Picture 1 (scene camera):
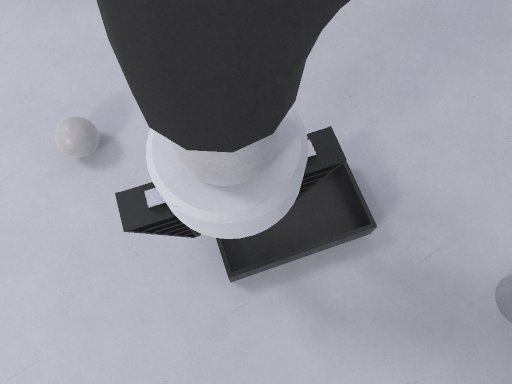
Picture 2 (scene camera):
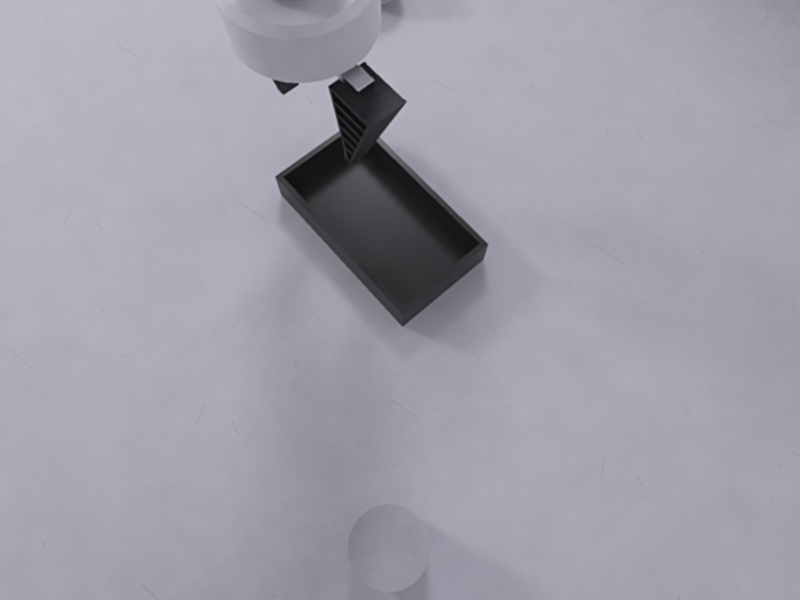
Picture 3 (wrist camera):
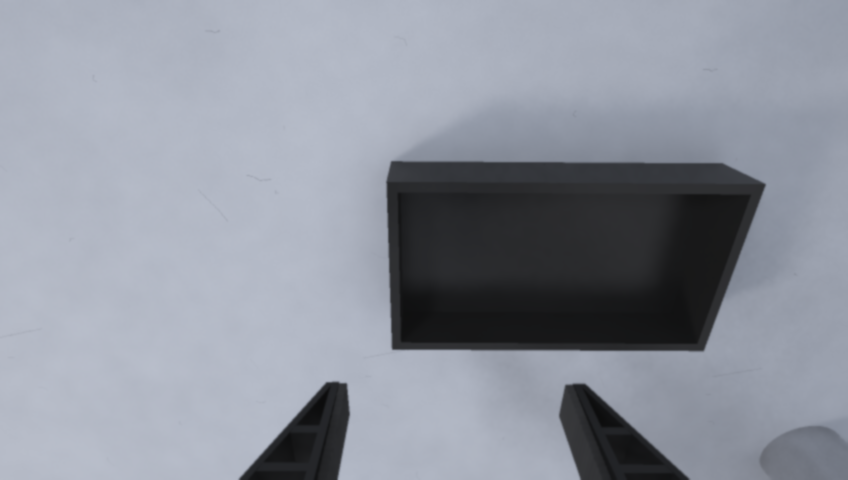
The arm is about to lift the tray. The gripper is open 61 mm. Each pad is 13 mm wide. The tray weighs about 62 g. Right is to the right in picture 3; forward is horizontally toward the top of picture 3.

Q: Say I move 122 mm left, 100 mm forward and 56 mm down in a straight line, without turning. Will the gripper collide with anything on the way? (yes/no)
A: no
